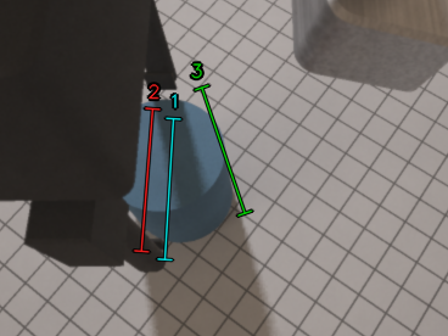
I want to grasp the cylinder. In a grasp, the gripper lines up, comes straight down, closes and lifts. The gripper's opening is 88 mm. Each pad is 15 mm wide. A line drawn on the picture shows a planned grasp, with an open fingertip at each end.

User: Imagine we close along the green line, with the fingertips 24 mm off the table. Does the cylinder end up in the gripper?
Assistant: No.
